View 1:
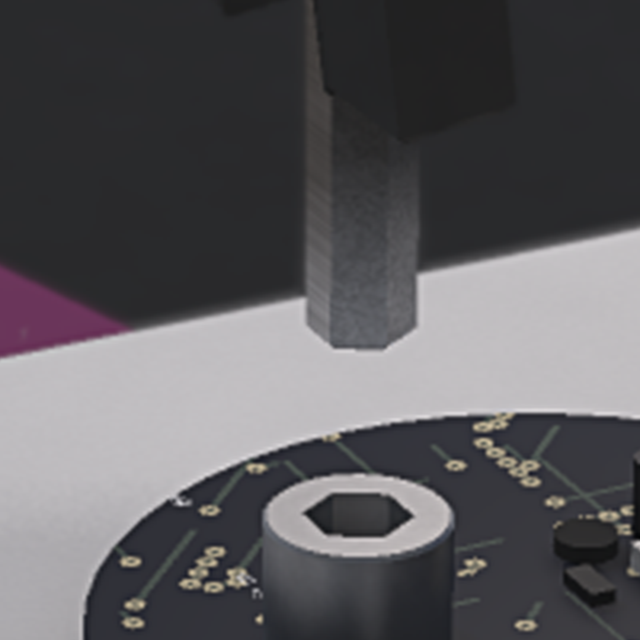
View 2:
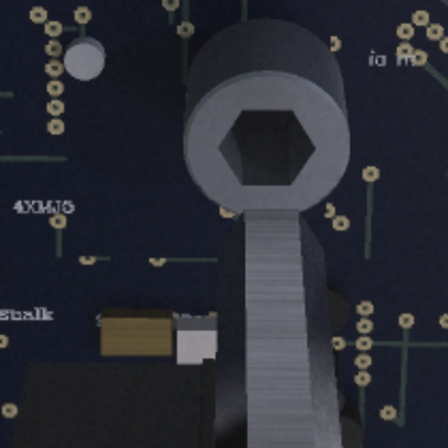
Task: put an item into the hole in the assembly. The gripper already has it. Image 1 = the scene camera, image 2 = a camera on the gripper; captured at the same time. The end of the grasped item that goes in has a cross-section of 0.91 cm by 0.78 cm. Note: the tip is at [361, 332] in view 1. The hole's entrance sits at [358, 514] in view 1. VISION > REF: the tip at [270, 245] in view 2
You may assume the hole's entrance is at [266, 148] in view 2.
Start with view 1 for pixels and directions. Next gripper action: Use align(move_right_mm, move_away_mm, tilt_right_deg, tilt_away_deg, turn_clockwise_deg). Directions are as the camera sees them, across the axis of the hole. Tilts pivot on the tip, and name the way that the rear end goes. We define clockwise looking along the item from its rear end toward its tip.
align(-0.1, 0.0, 0, 0, 0)
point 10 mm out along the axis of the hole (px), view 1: [359, 405]
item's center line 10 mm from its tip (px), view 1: [362, 218]
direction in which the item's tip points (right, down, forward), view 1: [0.03, 0.87, 0.49]
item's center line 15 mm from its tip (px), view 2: [274, 353]
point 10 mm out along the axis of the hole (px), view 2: [269, 204]
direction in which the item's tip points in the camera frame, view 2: [0.00, -0.31, 0.95]
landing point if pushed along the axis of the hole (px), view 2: [266, 148]
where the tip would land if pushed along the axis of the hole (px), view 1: [359, 514]
